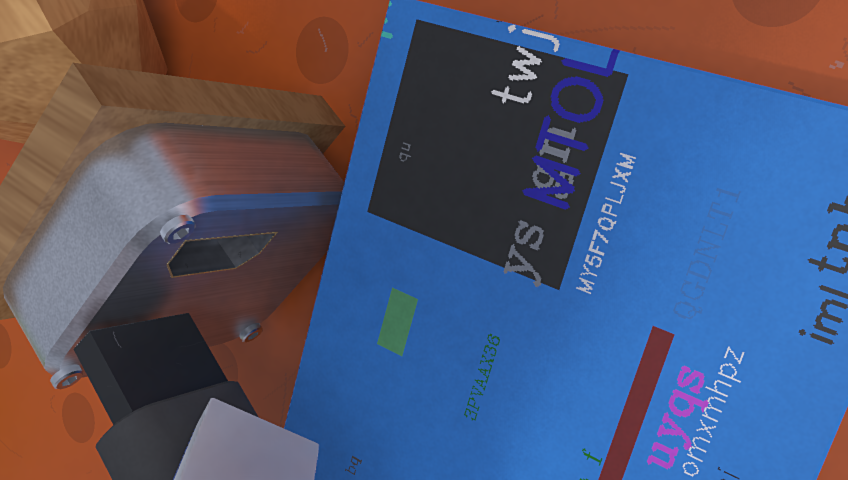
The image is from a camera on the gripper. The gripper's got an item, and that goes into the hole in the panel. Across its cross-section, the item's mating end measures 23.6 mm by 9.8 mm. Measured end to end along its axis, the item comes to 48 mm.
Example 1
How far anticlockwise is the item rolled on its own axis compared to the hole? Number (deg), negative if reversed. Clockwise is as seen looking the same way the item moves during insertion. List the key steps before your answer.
Across its leading end, its midline runs from (75, 345) to (175, 325)
Matched to the hole, that would run from (74, 346) to (175, 325)
So it's rolled about 1° clockwise
Answer: -1
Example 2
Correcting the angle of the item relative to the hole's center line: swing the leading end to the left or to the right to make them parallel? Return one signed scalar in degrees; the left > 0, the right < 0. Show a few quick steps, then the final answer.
Leading end at (128, 334)
20 mm back along its center line: (177, 423)
If it were straight, that would be at (181, 420)
The difference has a component of 5.4 px to the left
At about 5.74 px/mm, that's 5.4 / 5.74 = 0.9 mm
Its tail end leans asin(0.9 / 20) = 3° that way, so its leading end points to the right
Answer: +3
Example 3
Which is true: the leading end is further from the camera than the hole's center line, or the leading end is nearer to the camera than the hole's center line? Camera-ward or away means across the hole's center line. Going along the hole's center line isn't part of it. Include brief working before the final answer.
Leading end at (128, 334), hole at (219, 254)
Gap along the axis ≈ 2.5 mm
Pushed straight in, it lands at (122, 324)
Its miss has a component of 9.5 px further from the camera
Scale that way ≈ 2.11 px/mm
Offset = 9.5 / 2.11 = 4.5 mm
Answer: further
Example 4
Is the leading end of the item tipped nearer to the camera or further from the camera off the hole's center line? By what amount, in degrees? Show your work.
Leading end at (128, 334)
20 mm back along its center line: (177, 423)
If it were straight, that would be at (181, 420)
The difference has a component of 1.5 px further from the camera
At about 1.57 px/mm, that's 1.5 / 1.57 = 1.0 mm
Its tail end leans asin(1.0 / 20) = 3° that way, so its leading end points nearer to the camera
Answer: nearer, 3°
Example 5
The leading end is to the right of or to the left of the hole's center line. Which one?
left
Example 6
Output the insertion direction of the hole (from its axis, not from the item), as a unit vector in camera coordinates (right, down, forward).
[-0.59, -0.75, 0.29]
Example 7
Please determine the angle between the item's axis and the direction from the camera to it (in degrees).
70°
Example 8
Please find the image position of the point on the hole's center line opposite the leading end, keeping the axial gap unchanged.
(226, 264)
